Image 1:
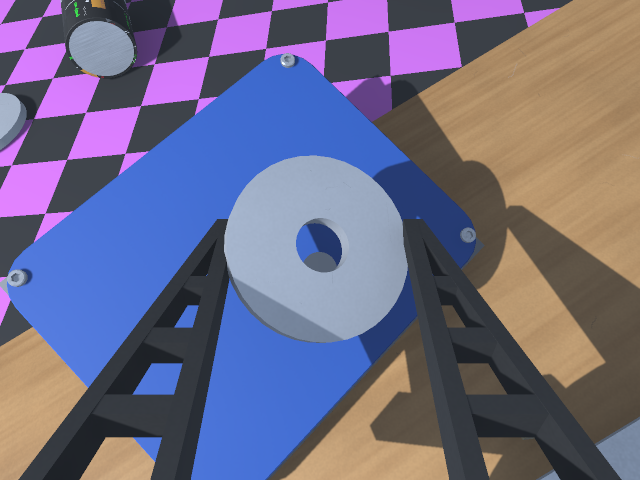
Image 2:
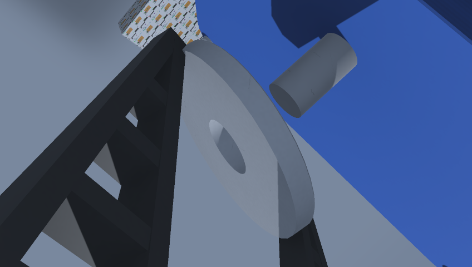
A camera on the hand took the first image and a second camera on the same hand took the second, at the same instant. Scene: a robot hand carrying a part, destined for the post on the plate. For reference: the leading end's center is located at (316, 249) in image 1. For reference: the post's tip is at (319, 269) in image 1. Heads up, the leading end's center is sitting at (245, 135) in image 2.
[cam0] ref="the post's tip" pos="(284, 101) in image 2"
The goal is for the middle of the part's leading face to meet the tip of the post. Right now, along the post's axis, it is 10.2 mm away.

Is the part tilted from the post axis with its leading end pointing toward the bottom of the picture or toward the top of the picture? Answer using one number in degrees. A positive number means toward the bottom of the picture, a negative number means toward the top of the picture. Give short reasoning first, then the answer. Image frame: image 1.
Leading end at (316, 249)
10 mm back along its center line: (330, 239)
If it were straight, that would be at (321, 239)
The difference has a component of 0.5 px toward the top of the picture
At about 4.42 px/mm, that's 0.5 / 4.42 = 0.1 mm
Its back end leans asin(0.1 / 10) = 1° that way, so its leading end points toward the bottom of the picture
Answer: 1
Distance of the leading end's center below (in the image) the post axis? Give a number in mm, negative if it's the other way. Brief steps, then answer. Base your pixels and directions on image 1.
Leading end at (316, 249), post at (319, 269)
Gap along the axis ≈ 10.2 mm
Pushed straight on, it lands at (312, 257)
Its miss has a component of 11.8 px toward the top of the picture
Scale that way ≈ 3.78 px/mm
Offset = 11.8 / 3.78 = 3.1 mm
Answer: -3.1
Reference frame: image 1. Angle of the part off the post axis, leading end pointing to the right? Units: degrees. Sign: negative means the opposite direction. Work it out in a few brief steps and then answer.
Leading end at (316, 249)
10 mm back along its center line: (330, 239)
If it were straight, that would be at (321, 239)
The difference has a component of 8.7 px to the right
At about 4.51 px/mm, that's 8.7 / 4.51 = 1.9 mm
Its back end leans asin(1.9 / 10) = 11° that way, so its leading end points to the left
Answer: -11
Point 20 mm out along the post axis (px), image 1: (329, 254)
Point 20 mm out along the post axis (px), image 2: (213, 165)
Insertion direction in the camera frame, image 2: [0.72, -0.65, 0.22]
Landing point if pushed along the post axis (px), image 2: (280, 104)
